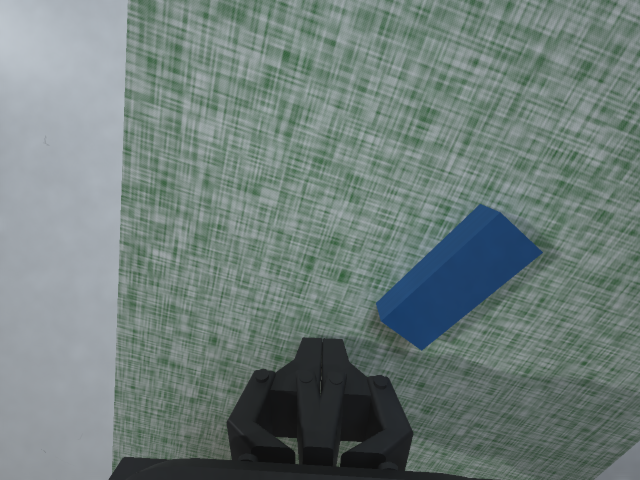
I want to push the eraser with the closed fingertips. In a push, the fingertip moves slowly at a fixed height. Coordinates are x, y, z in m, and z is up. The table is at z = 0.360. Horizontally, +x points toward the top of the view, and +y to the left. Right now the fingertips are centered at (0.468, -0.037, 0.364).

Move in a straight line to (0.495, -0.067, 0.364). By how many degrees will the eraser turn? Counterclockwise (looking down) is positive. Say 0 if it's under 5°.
0
